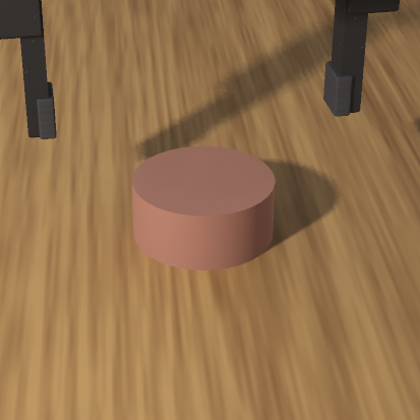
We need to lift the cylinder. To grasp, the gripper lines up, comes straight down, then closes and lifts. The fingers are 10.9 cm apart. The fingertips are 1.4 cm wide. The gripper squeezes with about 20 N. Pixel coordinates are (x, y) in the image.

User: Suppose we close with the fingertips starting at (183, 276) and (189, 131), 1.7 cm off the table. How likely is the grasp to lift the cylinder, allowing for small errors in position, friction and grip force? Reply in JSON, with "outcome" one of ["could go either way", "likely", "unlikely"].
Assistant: {"outcome": "likely"}
